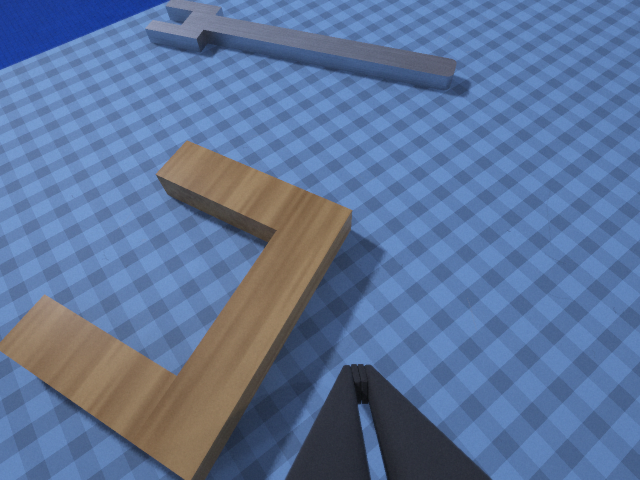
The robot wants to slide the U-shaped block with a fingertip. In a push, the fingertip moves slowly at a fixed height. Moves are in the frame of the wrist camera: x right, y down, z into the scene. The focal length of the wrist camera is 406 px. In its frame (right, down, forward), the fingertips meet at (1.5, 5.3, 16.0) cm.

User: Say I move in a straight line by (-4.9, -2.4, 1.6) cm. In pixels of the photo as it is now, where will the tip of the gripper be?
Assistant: (240, 306)

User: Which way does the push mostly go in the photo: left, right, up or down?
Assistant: left

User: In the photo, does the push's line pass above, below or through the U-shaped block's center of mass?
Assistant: Through it

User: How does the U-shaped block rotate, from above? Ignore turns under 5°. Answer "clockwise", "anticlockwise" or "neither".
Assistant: neither

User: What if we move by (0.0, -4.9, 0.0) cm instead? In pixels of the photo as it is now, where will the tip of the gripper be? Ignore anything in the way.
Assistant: (357, 248)
